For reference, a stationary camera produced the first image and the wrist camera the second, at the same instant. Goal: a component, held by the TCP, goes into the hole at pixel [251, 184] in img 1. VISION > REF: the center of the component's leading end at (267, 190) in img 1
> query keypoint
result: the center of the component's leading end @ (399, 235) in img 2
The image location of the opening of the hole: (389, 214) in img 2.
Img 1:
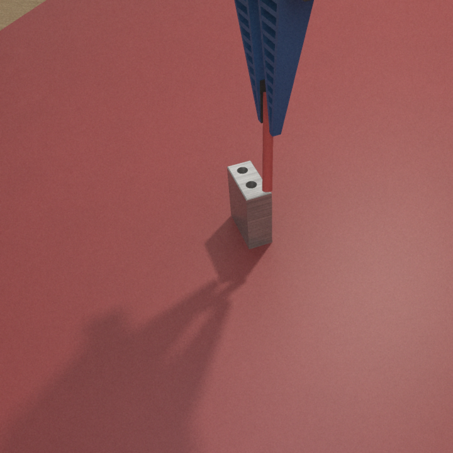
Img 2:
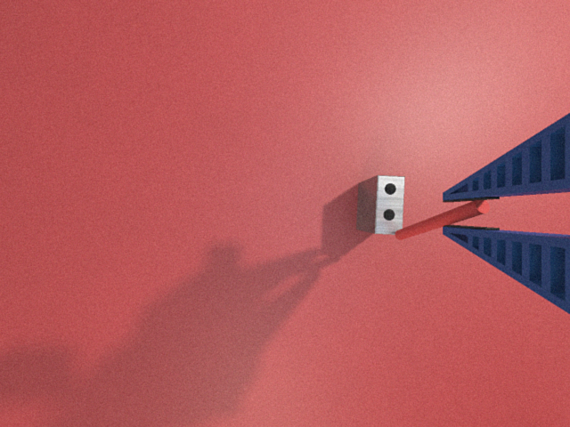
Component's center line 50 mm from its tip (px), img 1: (268, 121)
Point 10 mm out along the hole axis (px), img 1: (250, 174)
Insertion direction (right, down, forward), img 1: [0.07, 0.71, 0.70]
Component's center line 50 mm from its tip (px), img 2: (451, 216)
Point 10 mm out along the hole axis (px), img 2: (394, 214)
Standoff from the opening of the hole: 3.2 mm
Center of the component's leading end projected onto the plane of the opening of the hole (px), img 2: (397, 234)
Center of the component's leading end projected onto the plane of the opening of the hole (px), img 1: (267, 193)
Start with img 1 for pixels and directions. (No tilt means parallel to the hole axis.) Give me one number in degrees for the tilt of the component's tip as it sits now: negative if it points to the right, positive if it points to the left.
+2°
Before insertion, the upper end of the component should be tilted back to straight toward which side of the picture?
Left
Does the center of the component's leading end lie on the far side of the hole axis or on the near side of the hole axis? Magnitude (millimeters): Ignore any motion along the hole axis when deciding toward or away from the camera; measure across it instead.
Near side, 10.7 mm
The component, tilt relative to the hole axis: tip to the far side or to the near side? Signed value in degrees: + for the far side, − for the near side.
-18
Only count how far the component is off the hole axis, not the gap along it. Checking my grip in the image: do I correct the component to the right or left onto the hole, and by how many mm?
Left, 11.5 mm
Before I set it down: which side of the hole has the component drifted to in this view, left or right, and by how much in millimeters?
Right, 11.5 millimeters
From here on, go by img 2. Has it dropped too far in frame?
Yes
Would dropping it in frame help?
No
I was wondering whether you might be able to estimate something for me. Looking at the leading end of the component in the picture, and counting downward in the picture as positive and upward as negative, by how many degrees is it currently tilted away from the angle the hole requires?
+17°
